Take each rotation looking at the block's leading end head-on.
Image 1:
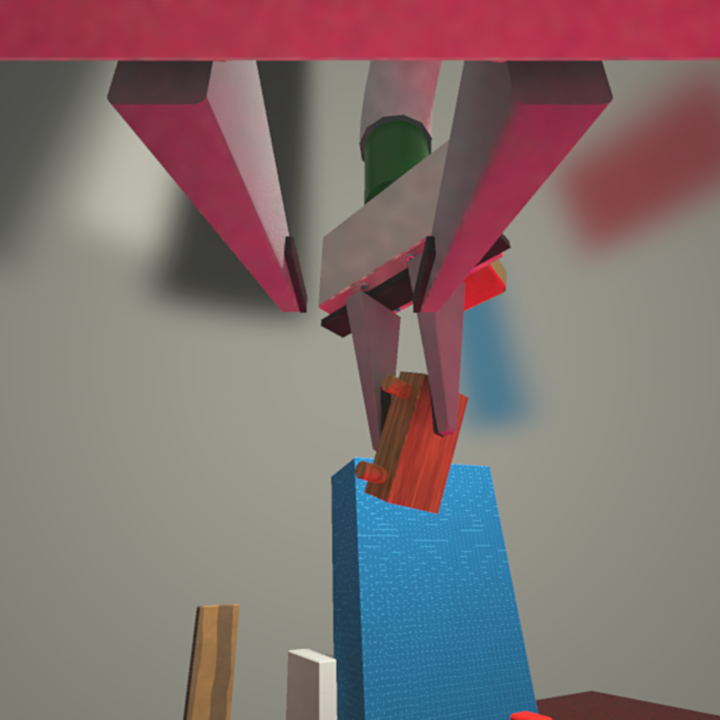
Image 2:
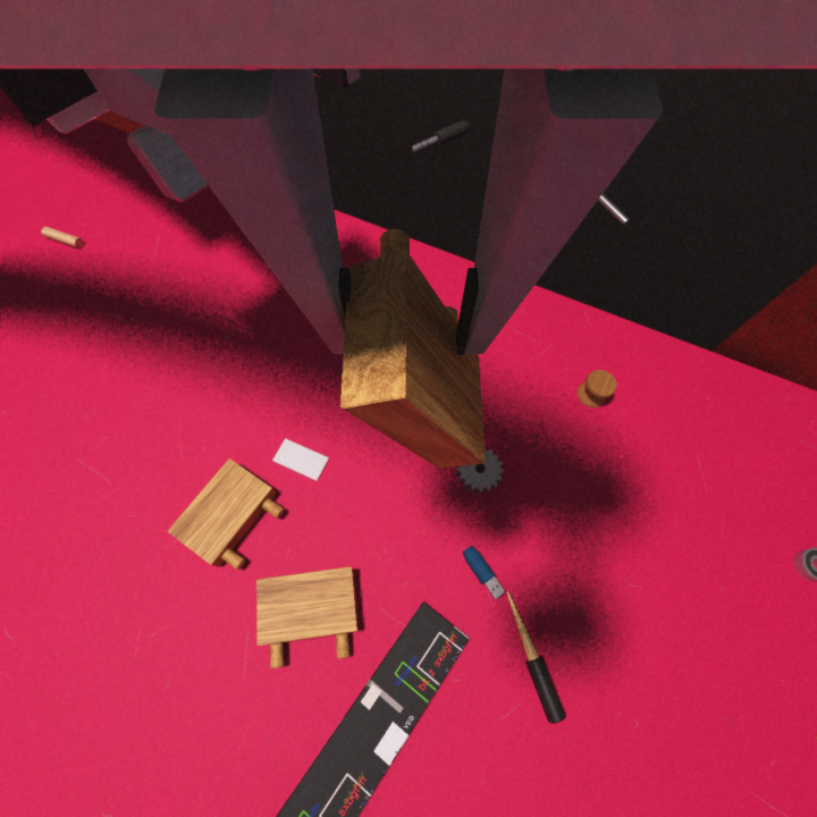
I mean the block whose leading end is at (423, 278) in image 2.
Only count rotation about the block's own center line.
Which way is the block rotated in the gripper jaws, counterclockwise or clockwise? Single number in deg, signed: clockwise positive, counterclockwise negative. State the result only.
24.4
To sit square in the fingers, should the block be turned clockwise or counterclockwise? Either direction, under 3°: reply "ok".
counterclockwise
